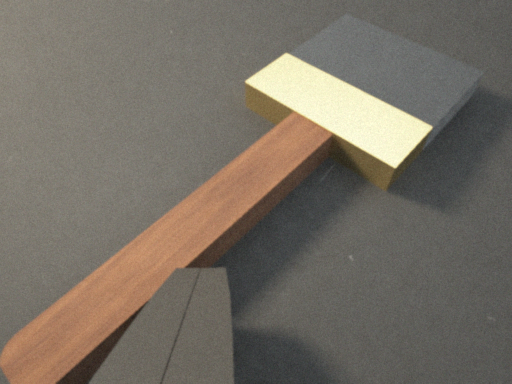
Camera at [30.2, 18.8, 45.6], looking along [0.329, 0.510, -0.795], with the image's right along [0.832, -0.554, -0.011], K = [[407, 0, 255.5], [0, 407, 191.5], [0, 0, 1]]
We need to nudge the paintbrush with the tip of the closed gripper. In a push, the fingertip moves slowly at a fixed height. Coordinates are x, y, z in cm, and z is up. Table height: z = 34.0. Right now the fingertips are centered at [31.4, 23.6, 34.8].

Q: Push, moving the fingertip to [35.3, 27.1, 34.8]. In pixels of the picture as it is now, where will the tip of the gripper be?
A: [250, 156]

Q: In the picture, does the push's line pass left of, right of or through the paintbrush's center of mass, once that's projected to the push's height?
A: Left of it

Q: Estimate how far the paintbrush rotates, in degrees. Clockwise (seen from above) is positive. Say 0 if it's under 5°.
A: 16

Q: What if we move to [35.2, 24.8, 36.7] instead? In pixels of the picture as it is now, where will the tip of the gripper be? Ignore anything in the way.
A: [287, 164]

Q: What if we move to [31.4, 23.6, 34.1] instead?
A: [205, 303]
